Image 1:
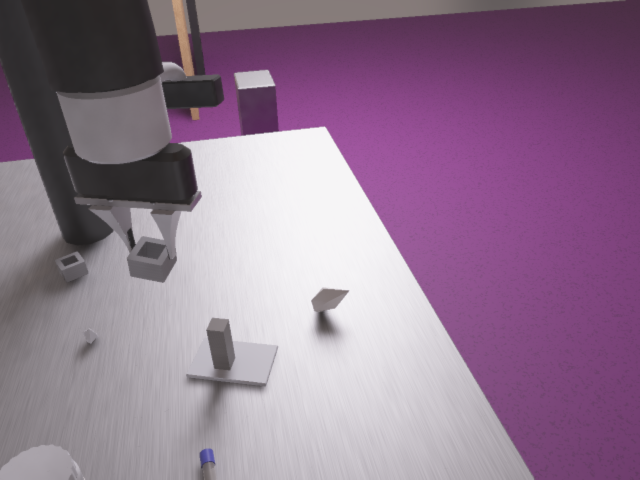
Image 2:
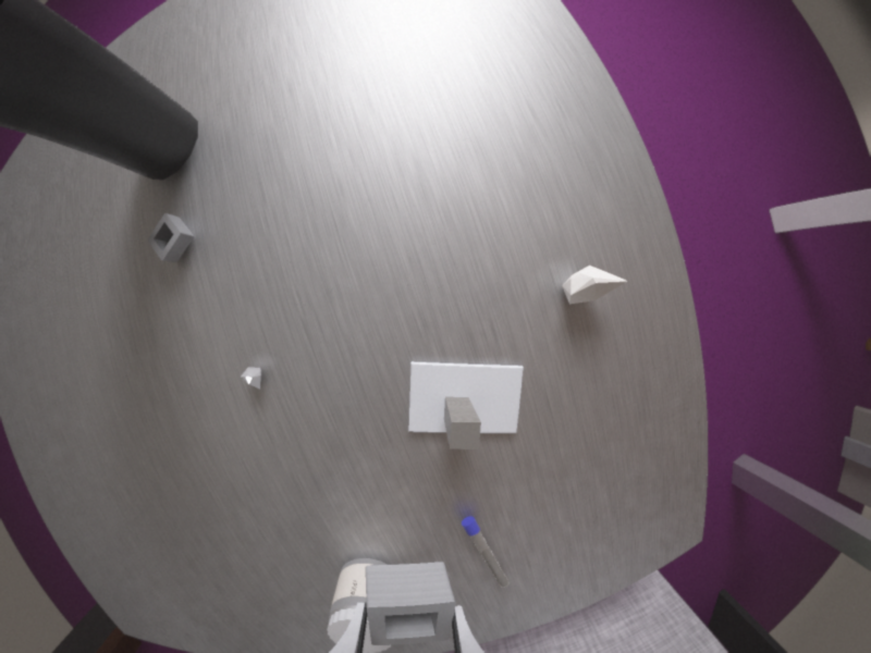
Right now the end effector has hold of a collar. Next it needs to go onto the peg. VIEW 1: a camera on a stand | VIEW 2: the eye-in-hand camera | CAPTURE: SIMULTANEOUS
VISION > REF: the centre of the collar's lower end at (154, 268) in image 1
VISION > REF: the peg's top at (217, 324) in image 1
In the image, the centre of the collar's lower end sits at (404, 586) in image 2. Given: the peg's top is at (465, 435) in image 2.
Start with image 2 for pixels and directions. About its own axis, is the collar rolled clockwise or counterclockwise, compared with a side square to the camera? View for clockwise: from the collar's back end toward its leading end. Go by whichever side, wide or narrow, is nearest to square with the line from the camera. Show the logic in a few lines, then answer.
Across its leading end, its midline runs from (367, 587) to (441, 583)
Square to the camera, that would run from (367, 589) to (441, 581)
So it's rolled about 5° clockwise
Answer: Clockwise
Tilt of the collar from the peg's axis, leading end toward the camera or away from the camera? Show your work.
If it were straight, the collar would be seen about 48° from end-on
It's seen about 53° from end-on
Its back end leans 53 - 48 = 5° away from the camera, so its leading end points toward the camera
Answer: Toward
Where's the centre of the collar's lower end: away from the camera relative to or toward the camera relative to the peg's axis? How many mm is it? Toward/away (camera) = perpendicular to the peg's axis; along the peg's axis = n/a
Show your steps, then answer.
Image 2: leading end at (404, 586), peg at (465, 435)
Image 1: leading end at (154, 268), peg at (217, 324)
Let g be the gap along the axis, d the offset away from image 2's camera, and s the offset to the right in image 2
s ≈ -36.0 mm
In image 2 it looks 51.6 mm out along the axis: 0.4 g + 0.89 d + 0.2 s = 51.6
In image 1 it looks 56.4 mm out along the axis: 0.74 g - 0.64 d - 0.2 s = 56.4
Solving: g = 89.0 mm, d = 26.1 mm
Answer: Away, 26.1 mm
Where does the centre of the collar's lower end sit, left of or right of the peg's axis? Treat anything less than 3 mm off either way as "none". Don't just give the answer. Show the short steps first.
Leading end at (404, 586), peg at (465, 435)
Gap along the axis ≈ 88.7 mm
Pushed straight on, it lands at (409, 480)
Its miss has a component of 60.5 px left
Scale that way ≈ 1.68 px/mm
Offset = 60.5 / 1.68 = 36.0 mm
Answer: Left
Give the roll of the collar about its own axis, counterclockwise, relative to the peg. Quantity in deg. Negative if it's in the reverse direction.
0
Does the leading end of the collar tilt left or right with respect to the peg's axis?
Left
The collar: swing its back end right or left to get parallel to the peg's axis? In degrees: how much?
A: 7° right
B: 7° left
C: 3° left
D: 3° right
B
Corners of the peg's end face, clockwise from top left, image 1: (212, 317), (228, 319), (223, 331), (206, 329)
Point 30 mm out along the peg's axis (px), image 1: (213, 300)
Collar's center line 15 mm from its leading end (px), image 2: (409, 616)
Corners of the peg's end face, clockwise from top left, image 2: (451, 421), (481, 422), (478, 449), (449, 449)
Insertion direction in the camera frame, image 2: [-0.06, -0.10, 0.99]
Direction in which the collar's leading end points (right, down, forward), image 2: [-0.18, -0.19, 0.96]
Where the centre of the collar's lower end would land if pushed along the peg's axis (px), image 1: (173, 344)
